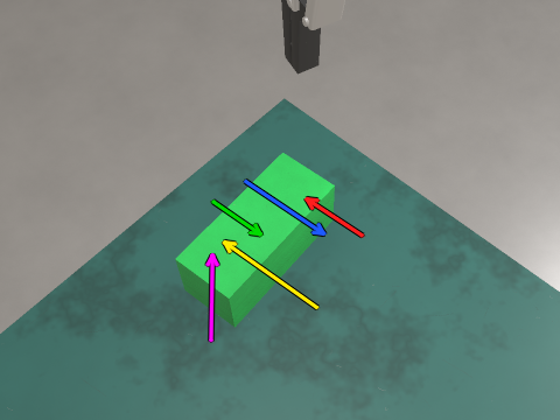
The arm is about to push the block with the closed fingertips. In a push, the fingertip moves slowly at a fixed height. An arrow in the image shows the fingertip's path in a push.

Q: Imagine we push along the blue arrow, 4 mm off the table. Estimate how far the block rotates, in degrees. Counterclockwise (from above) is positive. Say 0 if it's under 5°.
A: -56
